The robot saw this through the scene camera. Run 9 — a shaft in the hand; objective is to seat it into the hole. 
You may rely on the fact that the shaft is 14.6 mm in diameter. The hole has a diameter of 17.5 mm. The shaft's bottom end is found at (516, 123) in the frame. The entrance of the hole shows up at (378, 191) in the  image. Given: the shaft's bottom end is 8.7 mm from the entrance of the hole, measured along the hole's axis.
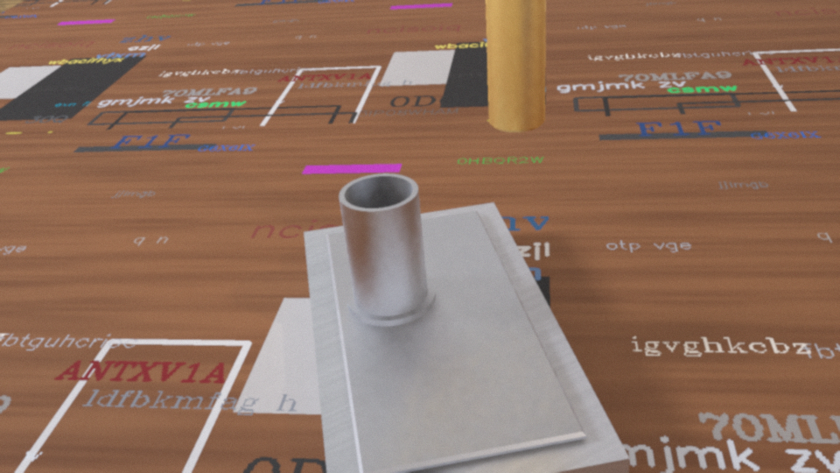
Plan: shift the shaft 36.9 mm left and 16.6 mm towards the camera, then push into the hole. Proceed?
No. Tilt the shaft's rear end 2.2 degrees towards the camera, pivoting on its tip. Then make that move, and push it straight in.
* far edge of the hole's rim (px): (380, 176)
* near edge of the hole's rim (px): (377, 208)
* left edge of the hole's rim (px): (344, 194)
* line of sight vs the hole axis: 62.5 degrees
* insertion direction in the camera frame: [0.08, 0.85, 0.51]
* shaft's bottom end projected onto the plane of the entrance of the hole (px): (517, 152)
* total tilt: 2.4 degrees
